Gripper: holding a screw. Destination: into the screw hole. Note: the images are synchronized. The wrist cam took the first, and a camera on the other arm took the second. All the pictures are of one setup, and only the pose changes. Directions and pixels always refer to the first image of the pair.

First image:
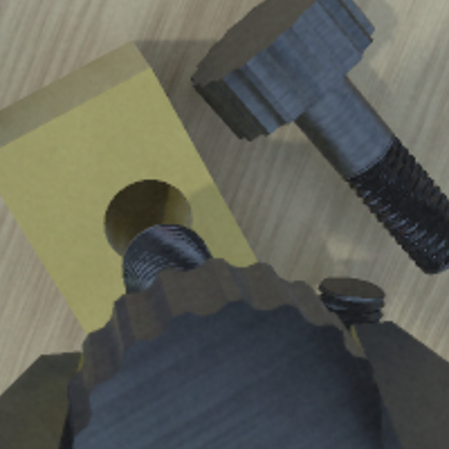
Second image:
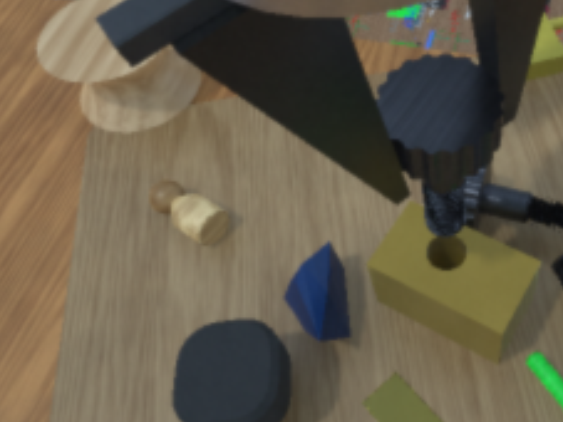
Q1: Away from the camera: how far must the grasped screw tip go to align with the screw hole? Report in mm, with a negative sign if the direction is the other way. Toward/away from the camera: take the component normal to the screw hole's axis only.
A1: 0
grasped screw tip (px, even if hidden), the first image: (165, 264)
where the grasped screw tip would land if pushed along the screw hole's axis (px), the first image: (149, 222)
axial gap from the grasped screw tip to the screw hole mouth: 26 mm

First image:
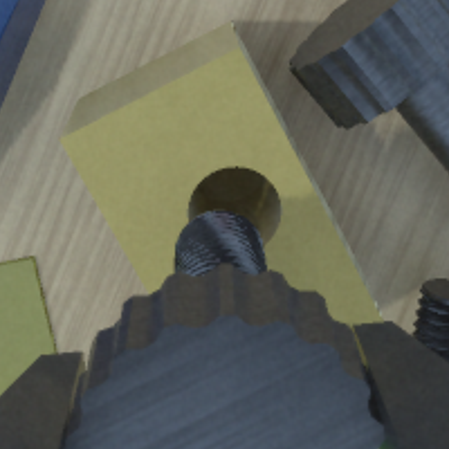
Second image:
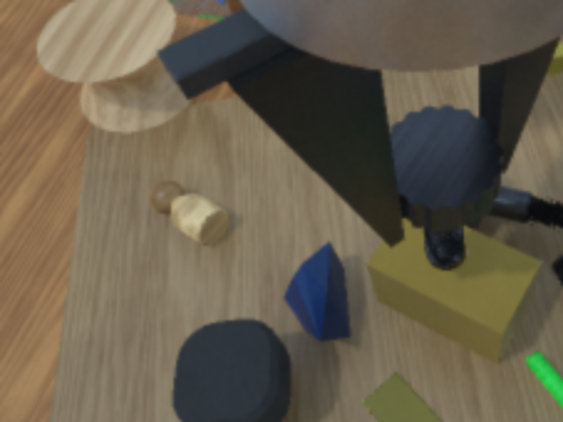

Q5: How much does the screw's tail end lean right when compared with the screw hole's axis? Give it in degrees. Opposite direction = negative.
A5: -1

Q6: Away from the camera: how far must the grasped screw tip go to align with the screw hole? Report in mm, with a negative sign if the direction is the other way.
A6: -3
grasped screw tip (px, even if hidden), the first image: (219, 250)
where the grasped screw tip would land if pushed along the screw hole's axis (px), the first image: (217, 231)
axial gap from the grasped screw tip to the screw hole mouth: 11 mm

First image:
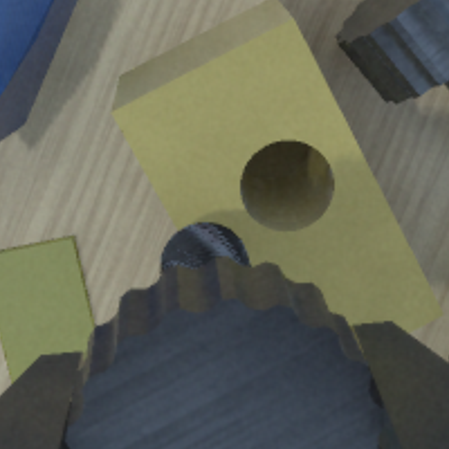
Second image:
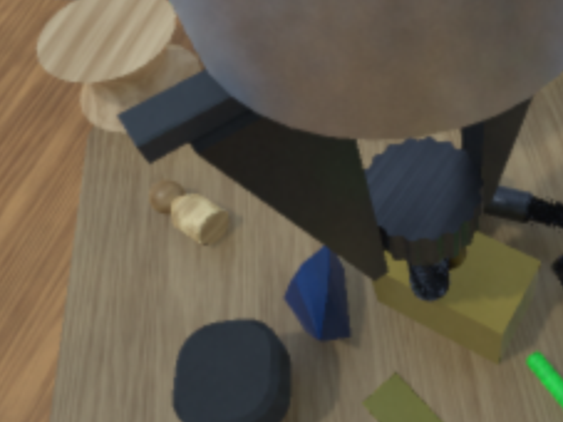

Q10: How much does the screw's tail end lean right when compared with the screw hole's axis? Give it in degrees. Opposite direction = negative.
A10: 1

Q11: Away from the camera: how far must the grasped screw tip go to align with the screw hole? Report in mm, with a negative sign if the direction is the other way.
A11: -8
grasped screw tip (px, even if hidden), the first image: (204, 262)
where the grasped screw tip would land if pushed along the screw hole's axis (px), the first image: (203, 250)
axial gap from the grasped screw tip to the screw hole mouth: 7 mm

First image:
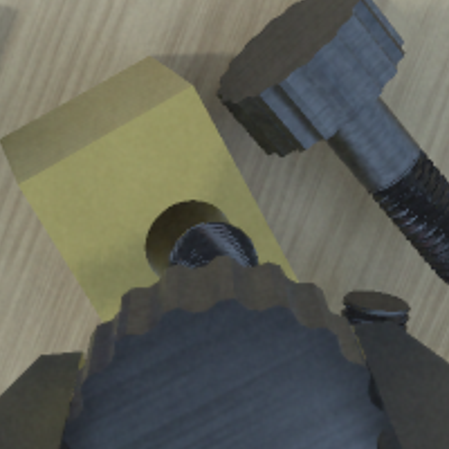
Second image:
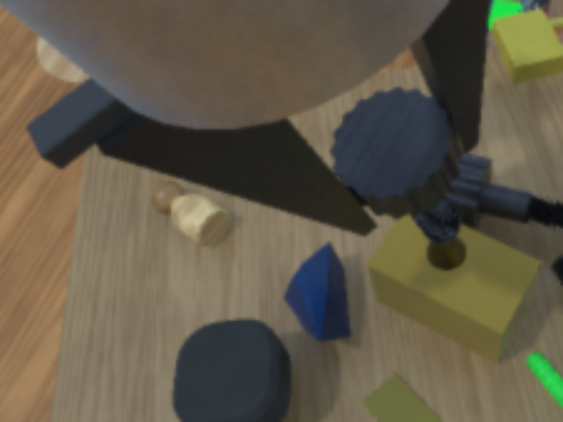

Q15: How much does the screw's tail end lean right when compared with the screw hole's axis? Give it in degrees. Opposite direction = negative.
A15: -13

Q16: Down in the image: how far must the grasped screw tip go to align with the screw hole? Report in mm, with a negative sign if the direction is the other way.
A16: 2
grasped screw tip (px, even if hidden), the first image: (213, 262)
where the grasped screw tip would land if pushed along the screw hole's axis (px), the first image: (189, 232)
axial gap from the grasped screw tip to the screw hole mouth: 18 mm

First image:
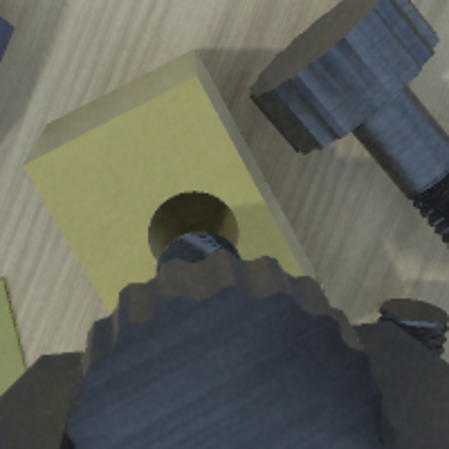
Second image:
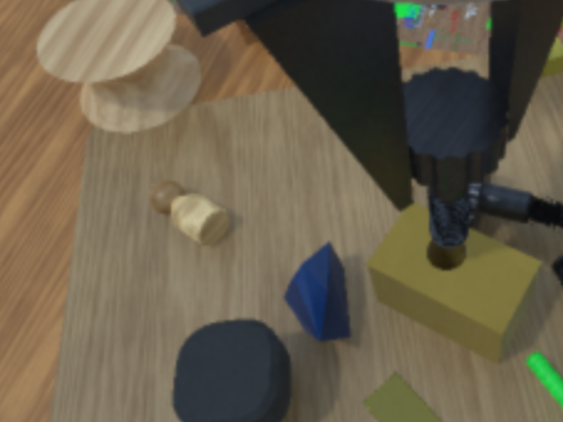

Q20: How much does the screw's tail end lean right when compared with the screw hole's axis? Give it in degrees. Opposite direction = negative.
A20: 2

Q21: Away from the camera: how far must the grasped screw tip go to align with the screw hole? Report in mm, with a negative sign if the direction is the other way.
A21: -1
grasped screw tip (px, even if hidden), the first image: (199, 272)
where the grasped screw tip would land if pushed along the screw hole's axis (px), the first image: (198, 242)
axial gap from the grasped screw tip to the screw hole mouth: 18 mm

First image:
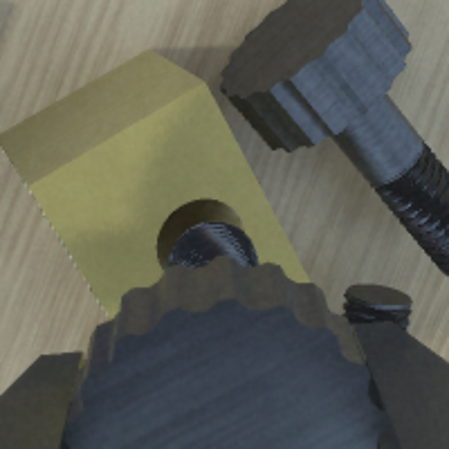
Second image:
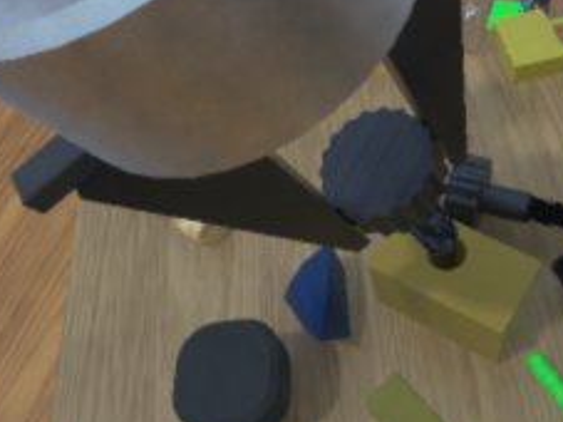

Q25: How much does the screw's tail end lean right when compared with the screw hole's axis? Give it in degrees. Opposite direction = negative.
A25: -17

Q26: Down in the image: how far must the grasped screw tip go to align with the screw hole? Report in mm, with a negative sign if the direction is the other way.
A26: 1
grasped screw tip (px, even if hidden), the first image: (213, 262)
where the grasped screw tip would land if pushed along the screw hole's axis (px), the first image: (191, 239)
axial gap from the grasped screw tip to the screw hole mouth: 14 mm
